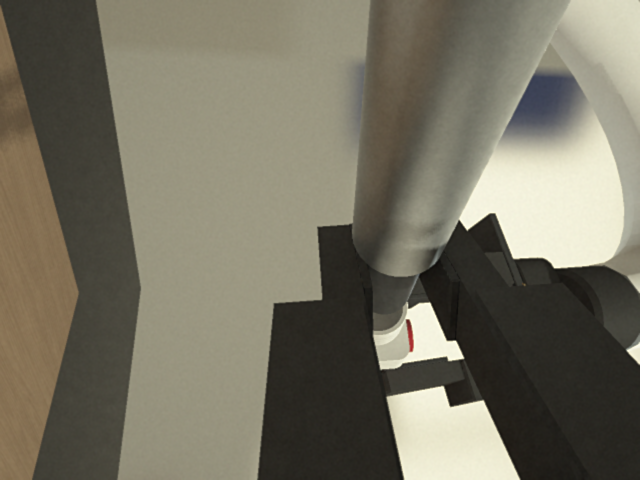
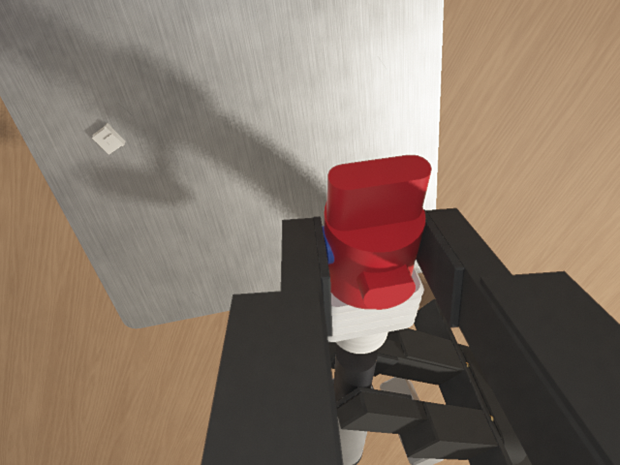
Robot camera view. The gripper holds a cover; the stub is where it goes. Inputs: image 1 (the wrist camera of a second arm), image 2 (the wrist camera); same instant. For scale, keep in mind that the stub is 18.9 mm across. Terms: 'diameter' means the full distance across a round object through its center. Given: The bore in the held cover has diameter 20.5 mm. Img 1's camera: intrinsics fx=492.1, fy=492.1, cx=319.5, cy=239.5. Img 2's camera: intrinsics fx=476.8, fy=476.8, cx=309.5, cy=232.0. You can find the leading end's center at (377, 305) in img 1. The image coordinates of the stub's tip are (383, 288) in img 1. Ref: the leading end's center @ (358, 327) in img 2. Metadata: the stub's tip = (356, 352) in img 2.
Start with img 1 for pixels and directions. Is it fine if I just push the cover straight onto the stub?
Yes. It's lined up and straight, so slide it straight on.
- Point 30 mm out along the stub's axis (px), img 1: (376, 312)
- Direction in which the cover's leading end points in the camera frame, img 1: [-0.03, -0.42, -0.91]
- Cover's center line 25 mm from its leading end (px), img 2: (363, 294)
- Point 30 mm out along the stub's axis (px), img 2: (361, 318)
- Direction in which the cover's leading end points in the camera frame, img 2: [0.01, 0.65, 0.76]
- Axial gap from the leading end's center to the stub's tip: 22.8 mm
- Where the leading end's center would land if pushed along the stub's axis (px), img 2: (355, 352)
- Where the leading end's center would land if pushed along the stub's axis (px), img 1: (382, 287)
